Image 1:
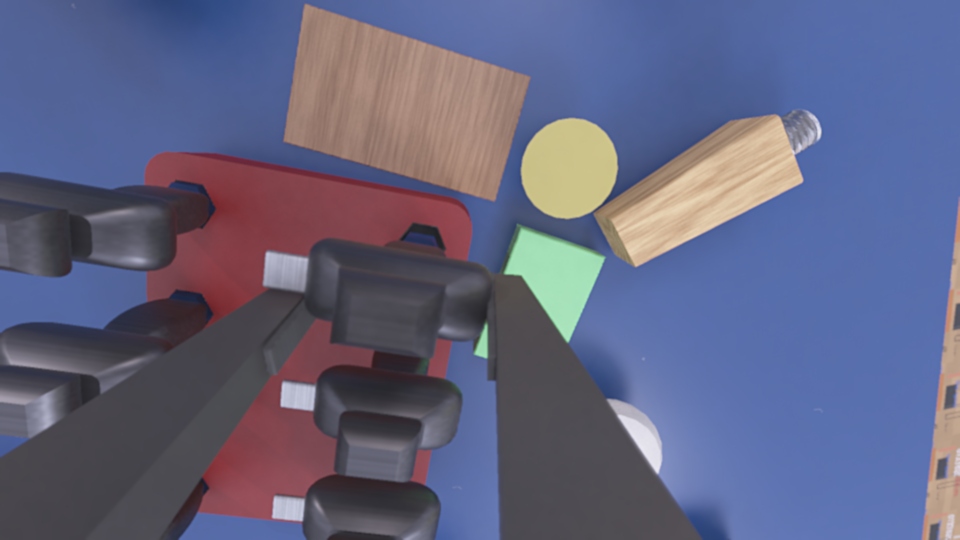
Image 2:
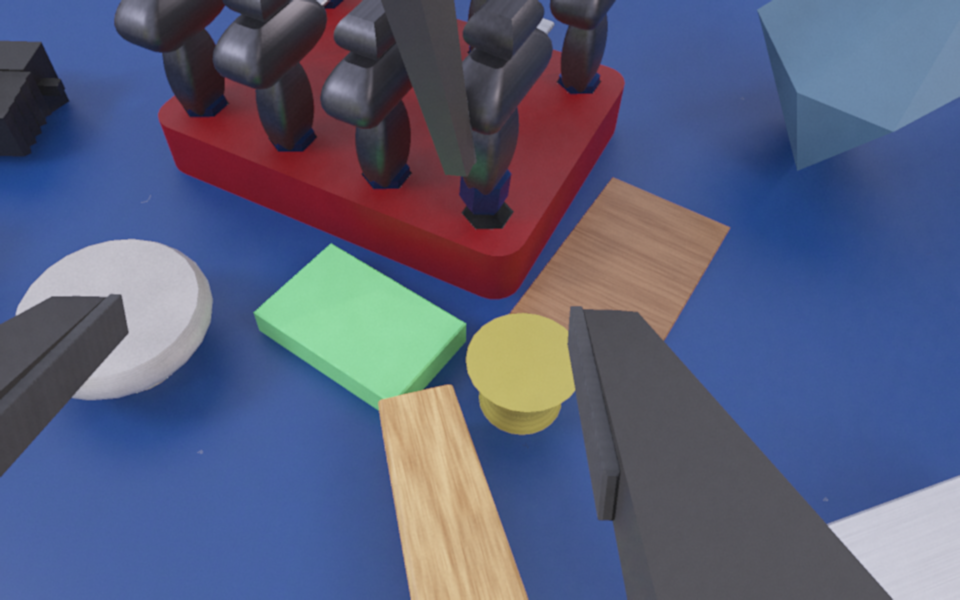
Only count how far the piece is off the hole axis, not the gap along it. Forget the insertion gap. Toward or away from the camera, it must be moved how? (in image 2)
Toward the camera
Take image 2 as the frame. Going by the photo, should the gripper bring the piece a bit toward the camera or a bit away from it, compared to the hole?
A bit toward the camera, 1.0 mm.
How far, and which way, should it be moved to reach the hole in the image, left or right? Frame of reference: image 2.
1.8 mm right
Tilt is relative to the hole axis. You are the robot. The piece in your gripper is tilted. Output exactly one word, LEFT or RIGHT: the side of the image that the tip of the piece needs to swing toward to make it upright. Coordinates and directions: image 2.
RIGHT
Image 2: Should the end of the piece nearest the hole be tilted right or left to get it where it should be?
right
